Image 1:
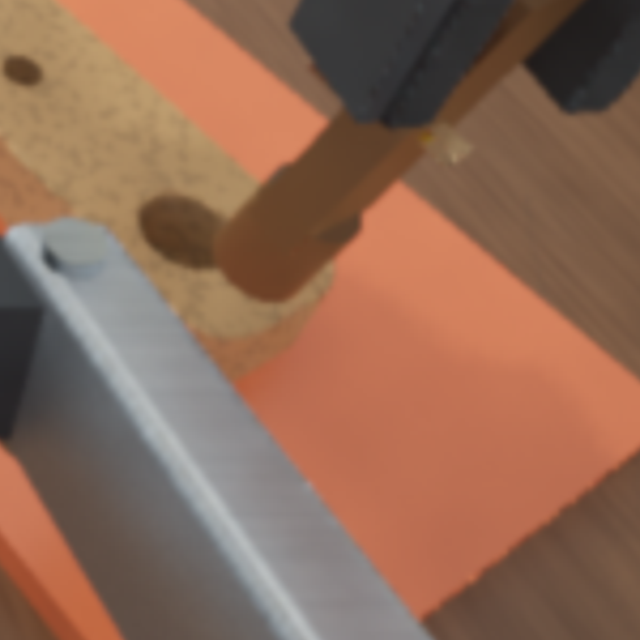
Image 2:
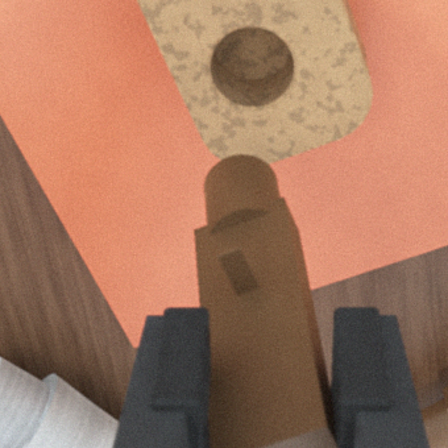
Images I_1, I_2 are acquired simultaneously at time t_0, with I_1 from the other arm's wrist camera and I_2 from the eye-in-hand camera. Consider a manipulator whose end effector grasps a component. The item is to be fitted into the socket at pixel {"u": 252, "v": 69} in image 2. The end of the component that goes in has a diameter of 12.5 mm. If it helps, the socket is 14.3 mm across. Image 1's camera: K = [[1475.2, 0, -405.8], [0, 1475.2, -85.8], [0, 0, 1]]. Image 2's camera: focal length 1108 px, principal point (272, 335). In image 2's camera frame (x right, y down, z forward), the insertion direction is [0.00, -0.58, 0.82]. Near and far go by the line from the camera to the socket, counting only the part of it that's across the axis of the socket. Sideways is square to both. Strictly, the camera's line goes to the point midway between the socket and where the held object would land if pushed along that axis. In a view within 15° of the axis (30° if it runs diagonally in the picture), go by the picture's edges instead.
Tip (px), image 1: (254, 264)
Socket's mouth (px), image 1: (187, 229)
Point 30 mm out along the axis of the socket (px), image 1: (259, 96)
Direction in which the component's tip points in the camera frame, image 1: [-0.18, 0.68, 0.71]
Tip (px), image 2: (240, 184)
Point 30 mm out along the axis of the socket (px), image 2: (249, 146)
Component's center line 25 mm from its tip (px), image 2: (253, 276)
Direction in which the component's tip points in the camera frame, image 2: [-0.10, -0.66, 0.75]
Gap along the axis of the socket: 13 mm
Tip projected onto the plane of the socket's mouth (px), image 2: (242, 151)
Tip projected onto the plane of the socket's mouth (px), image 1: (223, 316)

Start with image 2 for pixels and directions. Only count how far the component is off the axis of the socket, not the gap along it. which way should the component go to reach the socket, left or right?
right

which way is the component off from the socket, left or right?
left

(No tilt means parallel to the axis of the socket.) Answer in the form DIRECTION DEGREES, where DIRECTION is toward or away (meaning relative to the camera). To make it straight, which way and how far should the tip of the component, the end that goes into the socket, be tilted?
away 6

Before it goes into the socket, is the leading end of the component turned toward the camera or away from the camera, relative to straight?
toward

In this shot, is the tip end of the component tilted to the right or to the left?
It's tilted to the left.

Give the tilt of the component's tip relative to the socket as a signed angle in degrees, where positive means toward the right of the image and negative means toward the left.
-6°

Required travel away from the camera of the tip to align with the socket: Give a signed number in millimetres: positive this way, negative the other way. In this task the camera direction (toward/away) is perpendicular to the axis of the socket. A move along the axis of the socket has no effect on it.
-15

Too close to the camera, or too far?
Too far.
